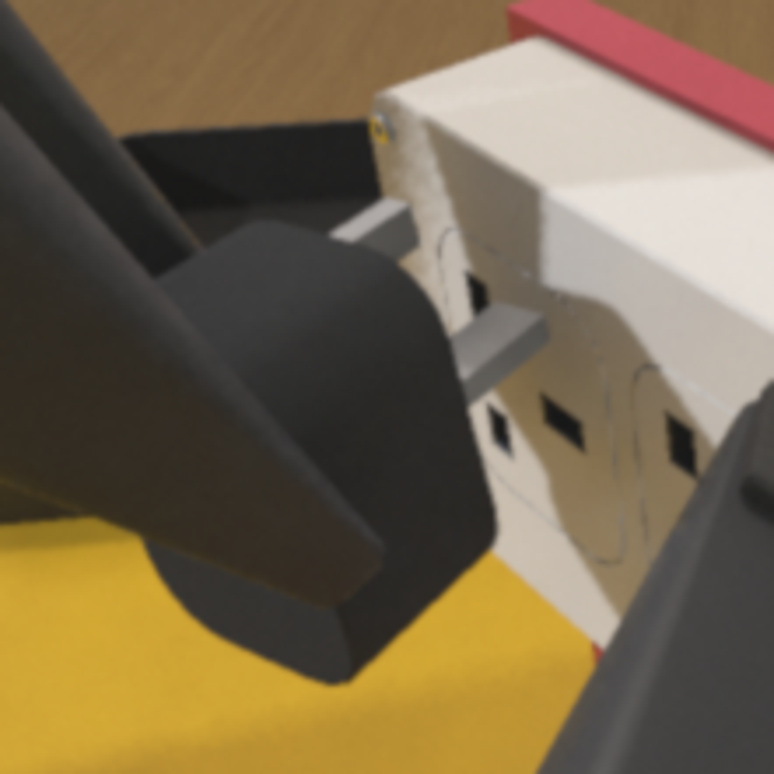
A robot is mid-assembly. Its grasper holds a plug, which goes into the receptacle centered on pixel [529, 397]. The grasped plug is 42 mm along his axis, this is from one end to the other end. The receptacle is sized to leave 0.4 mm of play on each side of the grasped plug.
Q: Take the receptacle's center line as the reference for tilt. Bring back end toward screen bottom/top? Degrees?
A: Toward screen top, 11°
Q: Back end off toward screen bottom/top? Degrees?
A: Toward screen bottom, 11°
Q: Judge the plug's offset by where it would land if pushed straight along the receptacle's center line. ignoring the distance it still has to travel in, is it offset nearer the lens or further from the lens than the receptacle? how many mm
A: nearer the lens, 6.6 mm
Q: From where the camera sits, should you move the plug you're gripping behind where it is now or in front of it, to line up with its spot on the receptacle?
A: Behind
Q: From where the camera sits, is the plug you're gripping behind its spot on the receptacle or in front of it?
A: In front
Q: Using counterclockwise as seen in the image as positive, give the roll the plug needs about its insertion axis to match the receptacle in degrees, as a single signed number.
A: -5
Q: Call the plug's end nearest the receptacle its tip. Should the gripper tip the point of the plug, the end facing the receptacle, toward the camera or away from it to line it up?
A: Toward the camera
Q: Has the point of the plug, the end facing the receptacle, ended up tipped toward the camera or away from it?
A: Away from it
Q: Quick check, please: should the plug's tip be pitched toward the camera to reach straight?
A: Yes
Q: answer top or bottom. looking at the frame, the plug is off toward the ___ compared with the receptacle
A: top
